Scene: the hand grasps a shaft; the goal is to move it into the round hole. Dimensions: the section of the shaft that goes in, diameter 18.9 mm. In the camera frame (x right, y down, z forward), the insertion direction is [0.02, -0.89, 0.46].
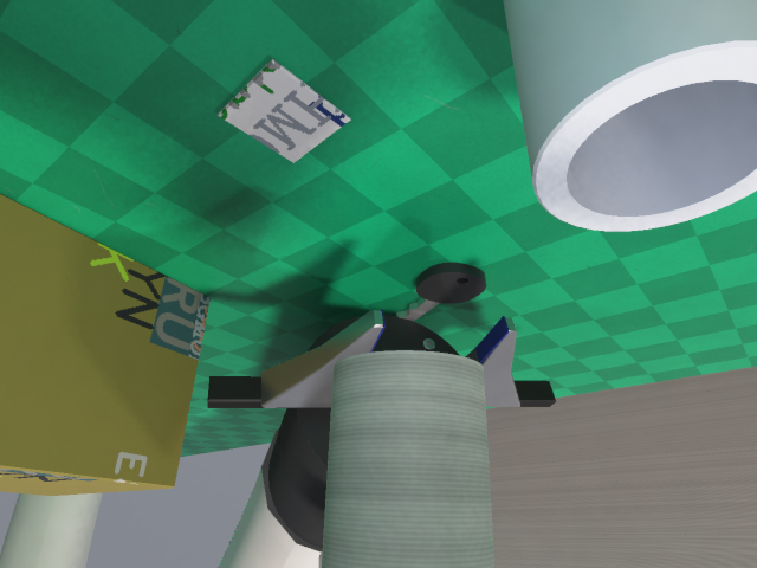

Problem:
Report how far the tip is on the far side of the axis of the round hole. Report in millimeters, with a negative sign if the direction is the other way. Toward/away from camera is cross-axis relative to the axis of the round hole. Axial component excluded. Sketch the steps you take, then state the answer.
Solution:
Tip at [408, 370], round hole at [668, 160]
Gap along the axis ≈ 23.2 mm
Pushed straight in, it lands at [406, 220]
Its miss has a component of 8.9 px to the far side
Scale that way ≈ 4.43 px/mm
Offset = 8.9 / 4.43 = 2.0 mm
Final answer: 2.0
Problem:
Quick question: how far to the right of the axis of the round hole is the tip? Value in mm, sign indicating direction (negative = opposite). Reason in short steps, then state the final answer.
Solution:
Tip at [408, 370], round hole at [668, 160]
Gap along the axis ≈ 23.2 mm
Pushed straight in, it lands at [406, 220]
Its miss has a component of 266.1 px left
Scale that way ≈ 7.7 px/mm
Offset = 266.1 / 7.7 = 34.6 mm
Final answer: -34.6
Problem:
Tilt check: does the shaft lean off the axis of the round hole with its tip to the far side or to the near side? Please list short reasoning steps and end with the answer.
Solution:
If it were straight, the shaft would be seen about 72° from end-on
It's seen about 77° from end-on
Its rear end leans 77 - 72 = 5° to the far side, so its tip points to the near side
Final answer: Near side
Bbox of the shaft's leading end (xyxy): [333, 350, 483, 385]
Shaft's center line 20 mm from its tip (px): [407, 546]
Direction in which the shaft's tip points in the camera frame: [0.03, -0.92, 0.38]
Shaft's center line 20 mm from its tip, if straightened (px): [410, 547]
